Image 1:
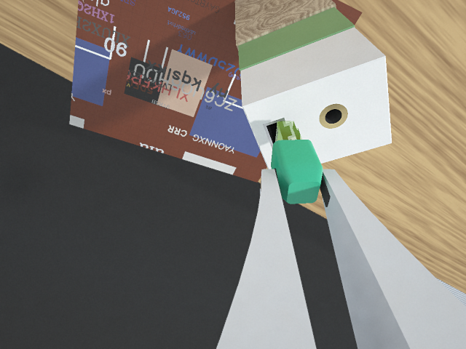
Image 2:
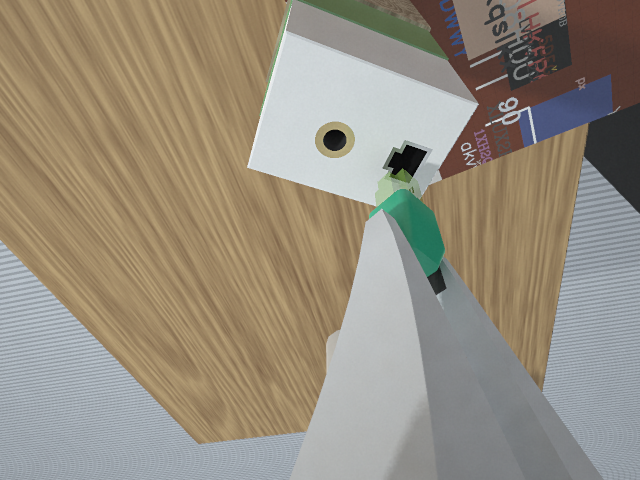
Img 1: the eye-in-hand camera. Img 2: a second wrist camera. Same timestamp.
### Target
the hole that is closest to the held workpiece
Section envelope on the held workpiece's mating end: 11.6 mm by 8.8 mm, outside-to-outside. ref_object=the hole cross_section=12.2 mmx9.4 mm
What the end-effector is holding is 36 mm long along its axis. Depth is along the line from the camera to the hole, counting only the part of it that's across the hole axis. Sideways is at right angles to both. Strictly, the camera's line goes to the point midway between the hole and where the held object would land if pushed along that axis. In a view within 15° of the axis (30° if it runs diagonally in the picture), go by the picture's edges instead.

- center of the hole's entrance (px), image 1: (278, 134)
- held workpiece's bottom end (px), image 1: (283, 133)
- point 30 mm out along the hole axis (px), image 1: (287, 178)
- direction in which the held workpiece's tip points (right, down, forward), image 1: [-0.05, -0.64, 0.77]
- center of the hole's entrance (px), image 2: (407, 164)
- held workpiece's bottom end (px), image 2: (395, 186)
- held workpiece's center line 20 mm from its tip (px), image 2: (403, 226)
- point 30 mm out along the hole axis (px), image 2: (426, 223)
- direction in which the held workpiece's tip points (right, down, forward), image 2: [0.04, -0.62, 0.78]
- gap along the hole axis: 7.5 mm
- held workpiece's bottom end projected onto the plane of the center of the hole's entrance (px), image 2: (392, 173)
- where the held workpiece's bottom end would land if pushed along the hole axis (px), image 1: (281, 123)

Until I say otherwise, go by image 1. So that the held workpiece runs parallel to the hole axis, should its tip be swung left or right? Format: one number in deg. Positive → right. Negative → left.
2.6

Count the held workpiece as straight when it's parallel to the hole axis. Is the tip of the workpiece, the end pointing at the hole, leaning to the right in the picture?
No

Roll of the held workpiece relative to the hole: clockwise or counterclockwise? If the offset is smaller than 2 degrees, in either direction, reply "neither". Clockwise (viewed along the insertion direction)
clockwise

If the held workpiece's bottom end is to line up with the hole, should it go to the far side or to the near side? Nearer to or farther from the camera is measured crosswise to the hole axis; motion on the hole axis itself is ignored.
far side

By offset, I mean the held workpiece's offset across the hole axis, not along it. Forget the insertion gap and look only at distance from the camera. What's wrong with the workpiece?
Too close to the camera.
